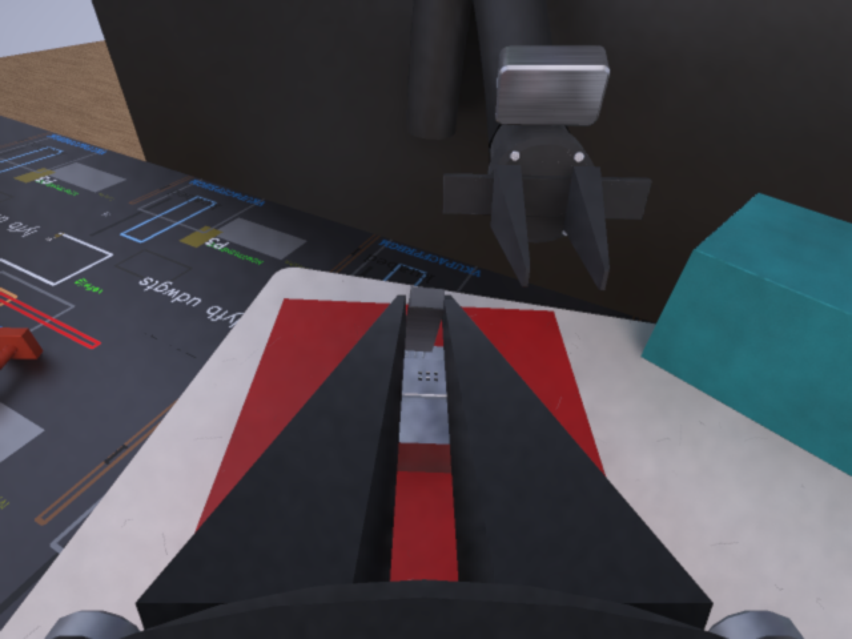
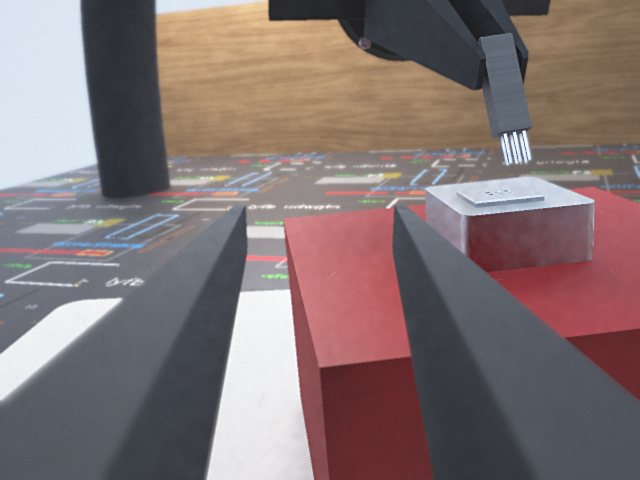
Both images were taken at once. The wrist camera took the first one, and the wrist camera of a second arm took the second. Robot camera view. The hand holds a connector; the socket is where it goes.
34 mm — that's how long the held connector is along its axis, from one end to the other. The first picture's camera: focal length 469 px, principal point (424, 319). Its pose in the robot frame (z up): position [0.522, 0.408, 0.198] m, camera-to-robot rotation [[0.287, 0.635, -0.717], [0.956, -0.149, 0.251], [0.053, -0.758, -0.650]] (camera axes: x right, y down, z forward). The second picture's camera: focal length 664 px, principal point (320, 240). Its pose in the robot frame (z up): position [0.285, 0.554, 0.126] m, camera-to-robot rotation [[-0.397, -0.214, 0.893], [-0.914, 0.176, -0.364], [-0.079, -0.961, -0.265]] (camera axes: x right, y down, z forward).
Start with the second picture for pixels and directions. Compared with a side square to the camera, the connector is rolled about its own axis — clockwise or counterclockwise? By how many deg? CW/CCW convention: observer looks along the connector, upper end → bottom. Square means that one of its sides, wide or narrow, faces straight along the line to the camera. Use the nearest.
22° counterclockwise
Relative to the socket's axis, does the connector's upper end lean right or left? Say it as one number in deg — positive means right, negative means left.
-11
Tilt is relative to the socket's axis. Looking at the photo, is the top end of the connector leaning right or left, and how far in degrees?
Left, 11°
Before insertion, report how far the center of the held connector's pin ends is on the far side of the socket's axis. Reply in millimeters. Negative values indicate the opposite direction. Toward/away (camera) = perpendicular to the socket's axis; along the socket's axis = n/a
0
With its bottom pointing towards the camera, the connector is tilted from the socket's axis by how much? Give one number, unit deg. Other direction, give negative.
+19
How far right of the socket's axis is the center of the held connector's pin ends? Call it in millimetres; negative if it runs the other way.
+5
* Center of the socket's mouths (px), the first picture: (428, 376)
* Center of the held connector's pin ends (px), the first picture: (415, 353)
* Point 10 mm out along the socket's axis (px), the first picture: (429, 353)
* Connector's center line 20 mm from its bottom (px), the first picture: (421, 323)
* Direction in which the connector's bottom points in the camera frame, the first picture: [-0.11, 0.47, 0.88]
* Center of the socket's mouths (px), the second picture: (498, 192)
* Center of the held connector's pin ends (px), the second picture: (518, 162)
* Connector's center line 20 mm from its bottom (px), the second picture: (502, 89)
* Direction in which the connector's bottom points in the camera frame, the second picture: [0.17, 0.98, -0.09]
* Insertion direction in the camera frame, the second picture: [0.08, 0.96, 0.27]
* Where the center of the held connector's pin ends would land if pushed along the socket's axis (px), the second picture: (518, 192)
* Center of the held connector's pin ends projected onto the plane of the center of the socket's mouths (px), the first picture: (414, 370)
